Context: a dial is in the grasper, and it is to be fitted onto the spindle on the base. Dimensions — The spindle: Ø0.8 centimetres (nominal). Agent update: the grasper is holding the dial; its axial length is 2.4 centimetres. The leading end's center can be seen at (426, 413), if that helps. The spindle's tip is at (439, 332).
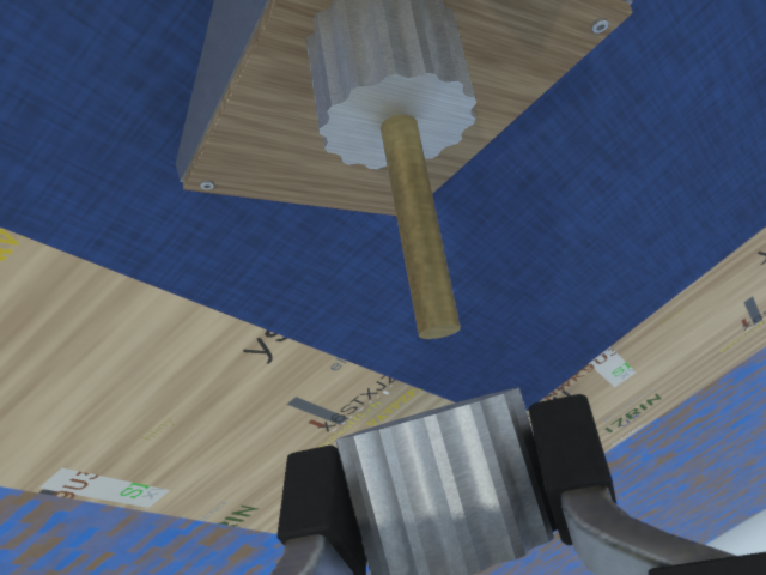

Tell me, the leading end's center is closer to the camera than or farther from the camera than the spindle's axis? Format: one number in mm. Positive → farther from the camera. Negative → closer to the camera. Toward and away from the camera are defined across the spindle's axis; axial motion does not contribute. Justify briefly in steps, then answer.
Leading end at (426, 413), spindle at (439, 332)
Gap along the axis ≈ 14.7 mm
Pushed straight on, it lands at (412, 335)
Its miss has a component of 1.6 px closer to the camera
Scale that way ≈ 1.46 px/mm
Offset = 1.6 / 1.46 = 1.1 mm
Answer: -1.1
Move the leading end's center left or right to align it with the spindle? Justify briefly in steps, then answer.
Leading end at (426, 413), spindle at (439, 332)
Gap along the axis ≈ 14.7 mm
Pushed straight on, it lands at (412, 335)
Its miss has a component of 27.1 px left
Scale that way ≈ 5.34 px/mm
Offset = 27.1 / 5.34 = 5.1 mm
Answer: right
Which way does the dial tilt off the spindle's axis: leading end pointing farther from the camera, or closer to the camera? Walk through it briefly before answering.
If it were straight, the dial would be seen about 81° from end-on
It's seen about 92° from end-on
Its back end leans 92 - 81 = 11° farther from the camera, so its leading end points closer to the camera
Answer: closer
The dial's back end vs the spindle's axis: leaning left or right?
right
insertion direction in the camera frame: [-0.16, -0.92, 0.35]
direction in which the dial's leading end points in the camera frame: [-0.27, -0.95, 0.17]
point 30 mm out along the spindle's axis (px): (472, 497)
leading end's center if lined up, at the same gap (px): (454, 409)
